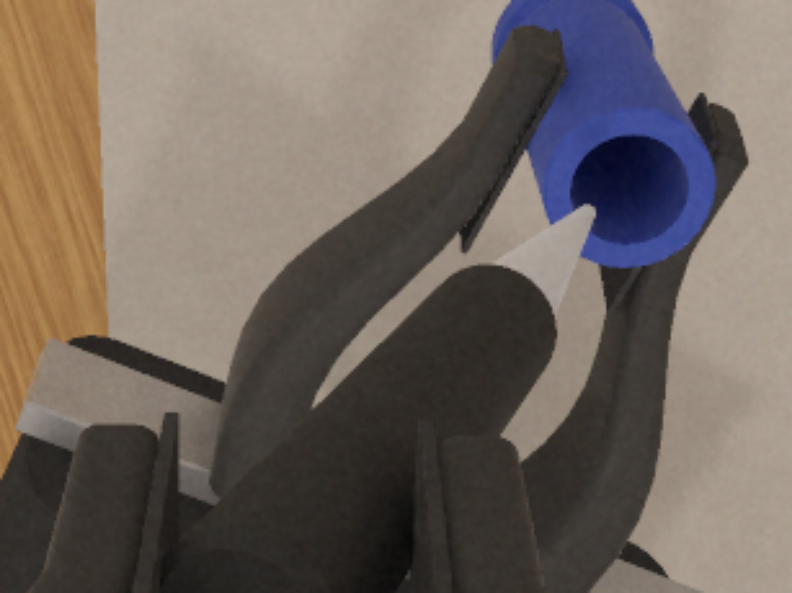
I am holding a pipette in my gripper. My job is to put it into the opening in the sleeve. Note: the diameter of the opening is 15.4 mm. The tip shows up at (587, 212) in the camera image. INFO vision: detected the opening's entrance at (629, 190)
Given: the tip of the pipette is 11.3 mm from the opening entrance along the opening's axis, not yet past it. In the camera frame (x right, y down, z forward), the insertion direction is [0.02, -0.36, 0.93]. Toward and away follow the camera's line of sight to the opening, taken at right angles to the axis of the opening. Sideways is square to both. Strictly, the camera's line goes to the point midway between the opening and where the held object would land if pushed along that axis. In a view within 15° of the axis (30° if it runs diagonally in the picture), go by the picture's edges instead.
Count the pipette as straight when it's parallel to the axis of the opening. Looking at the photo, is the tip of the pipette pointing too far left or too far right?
It's pointing too far right.
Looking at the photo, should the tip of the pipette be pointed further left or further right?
It should be pointed further left.
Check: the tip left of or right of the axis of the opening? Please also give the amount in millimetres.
left, 5.9 mm
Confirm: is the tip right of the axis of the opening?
no
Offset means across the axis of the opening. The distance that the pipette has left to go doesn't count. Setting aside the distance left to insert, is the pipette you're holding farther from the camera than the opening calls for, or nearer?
Nearer
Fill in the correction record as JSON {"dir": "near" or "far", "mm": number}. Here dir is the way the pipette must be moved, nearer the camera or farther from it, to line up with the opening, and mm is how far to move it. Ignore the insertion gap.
{"dir": "far", "mm": 4.1}
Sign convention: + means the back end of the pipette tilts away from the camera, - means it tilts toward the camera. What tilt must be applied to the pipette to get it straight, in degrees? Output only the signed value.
+16
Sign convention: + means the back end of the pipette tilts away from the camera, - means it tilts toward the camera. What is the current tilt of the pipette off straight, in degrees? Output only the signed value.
-16
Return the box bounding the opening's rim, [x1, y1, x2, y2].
[570, 134, 688, 244]
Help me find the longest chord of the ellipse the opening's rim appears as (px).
120 px
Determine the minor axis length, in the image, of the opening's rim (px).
108 px
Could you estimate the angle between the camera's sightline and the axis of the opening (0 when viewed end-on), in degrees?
23°
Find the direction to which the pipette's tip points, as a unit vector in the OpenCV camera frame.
[0.32, -0.18, 0.93]
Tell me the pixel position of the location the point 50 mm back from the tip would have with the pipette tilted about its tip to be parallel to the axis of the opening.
(656, 406)
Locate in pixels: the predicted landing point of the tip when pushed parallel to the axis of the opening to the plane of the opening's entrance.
(575, 179)
